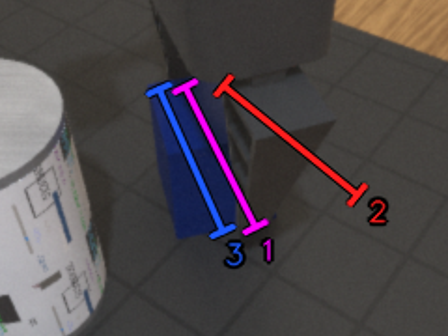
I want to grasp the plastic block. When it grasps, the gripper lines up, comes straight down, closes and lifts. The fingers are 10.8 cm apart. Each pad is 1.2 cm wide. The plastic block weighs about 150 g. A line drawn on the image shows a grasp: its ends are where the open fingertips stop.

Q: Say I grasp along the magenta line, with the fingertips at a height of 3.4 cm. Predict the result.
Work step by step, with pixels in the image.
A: Open fingertips: [185, 86] and [255, 227]
Way in: clear.
The fingers overlap it by 2.7 cm from their tips.
Width at the pads: 5.2 cm
Once gripped, the pads press on it about 5° from head-on.
Weight: about 150 g
Center of mass: [213, 153], 0.2 cm horizontally from the middle of where it's gripped
The pads can hold that.
Answer: It's held firmly, and lifts cleanly.
